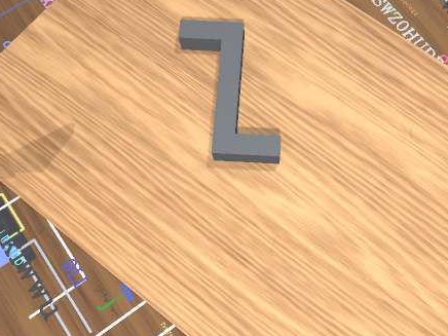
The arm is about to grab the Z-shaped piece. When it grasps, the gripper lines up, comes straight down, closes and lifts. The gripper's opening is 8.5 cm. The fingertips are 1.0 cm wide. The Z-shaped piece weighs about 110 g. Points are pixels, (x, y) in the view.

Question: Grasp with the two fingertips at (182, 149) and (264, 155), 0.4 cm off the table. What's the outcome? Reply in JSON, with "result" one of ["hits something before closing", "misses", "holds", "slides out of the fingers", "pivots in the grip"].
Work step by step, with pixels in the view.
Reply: Way in: a finger hits the Z-shaped piece at (264, 153).
Answer: {"result": "hits something before closing"}
